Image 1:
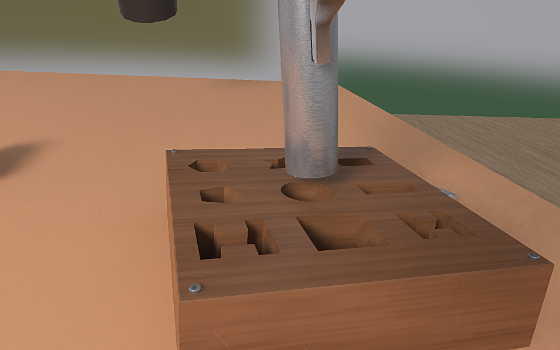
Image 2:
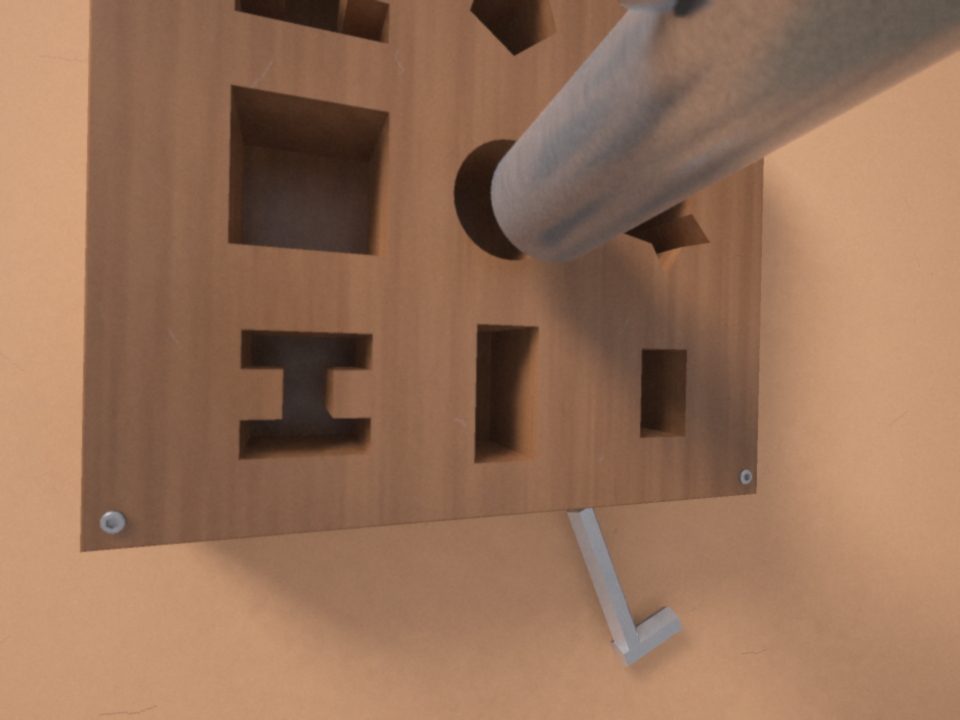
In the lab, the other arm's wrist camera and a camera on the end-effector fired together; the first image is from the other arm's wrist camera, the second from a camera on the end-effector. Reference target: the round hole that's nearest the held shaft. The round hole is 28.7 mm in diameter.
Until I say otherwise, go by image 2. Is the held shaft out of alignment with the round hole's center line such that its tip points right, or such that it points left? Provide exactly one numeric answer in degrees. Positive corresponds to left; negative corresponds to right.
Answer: 1

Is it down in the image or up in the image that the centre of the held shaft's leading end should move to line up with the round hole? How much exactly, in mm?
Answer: 3 mm up

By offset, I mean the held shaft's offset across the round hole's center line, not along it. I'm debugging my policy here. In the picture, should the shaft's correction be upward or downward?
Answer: Upward

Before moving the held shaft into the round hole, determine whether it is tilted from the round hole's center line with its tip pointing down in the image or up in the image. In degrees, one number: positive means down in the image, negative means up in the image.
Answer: 6

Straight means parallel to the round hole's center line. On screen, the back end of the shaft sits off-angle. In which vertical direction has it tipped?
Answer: Up
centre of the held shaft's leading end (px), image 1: x=311, y=168
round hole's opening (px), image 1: x=307, y=191
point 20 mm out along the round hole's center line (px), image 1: x=311, y=154
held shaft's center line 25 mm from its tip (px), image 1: x=310, y=122
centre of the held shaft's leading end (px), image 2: x=549, y=202
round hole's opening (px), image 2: x=511, y=200
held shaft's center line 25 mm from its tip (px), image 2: x=614, y=149
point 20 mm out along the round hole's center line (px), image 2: x=549, y=173
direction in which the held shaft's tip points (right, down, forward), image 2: [-0.35, 0.10, 0.93]
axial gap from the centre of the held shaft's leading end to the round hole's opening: 11 mm
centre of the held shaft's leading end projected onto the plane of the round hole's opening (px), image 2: x=528, y=214
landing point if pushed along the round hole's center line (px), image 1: x=310, y=187

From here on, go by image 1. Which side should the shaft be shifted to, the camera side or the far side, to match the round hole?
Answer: The camera side, 5 mm.

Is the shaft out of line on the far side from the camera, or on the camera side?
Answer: On the far side from the camera, 5 mm.
